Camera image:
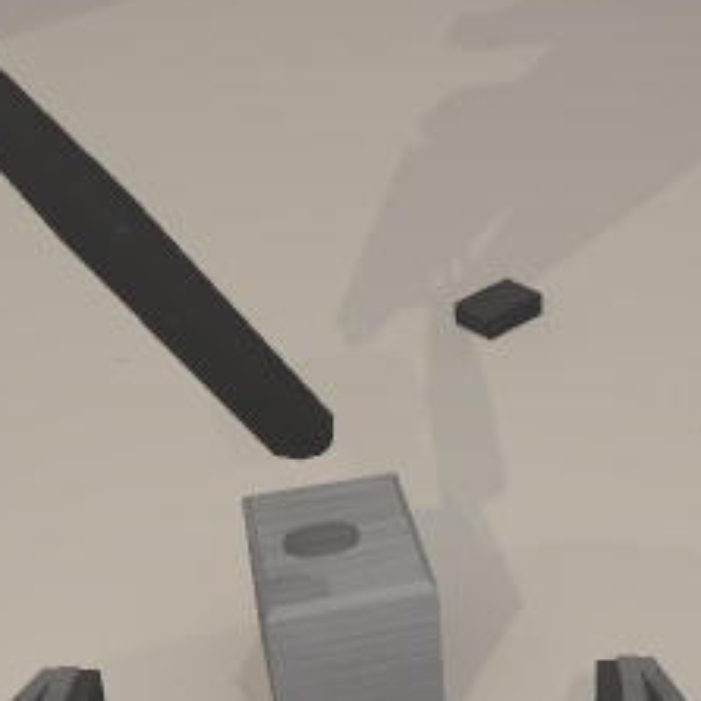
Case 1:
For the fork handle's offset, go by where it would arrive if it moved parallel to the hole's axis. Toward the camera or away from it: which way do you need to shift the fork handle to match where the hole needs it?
Away

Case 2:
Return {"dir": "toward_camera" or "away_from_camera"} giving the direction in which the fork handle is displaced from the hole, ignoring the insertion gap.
{"dir": "toward_camera"}

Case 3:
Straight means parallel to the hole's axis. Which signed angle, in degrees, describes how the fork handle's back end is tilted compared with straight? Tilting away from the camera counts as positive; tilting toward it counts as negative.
-9°

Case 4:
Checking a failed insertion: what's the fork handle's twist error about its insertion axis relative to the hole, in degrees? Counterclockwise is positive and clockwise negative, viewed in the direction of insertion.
-26°

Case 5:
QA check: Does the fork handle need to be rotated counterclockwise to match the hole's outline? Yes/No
Yes

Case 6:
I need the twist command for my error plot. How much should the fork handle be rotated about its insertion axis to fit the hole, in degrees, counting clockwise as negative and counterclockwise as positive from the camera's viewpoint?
26°

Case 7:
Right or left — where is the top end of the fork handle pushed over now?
It is pushed over to the left.
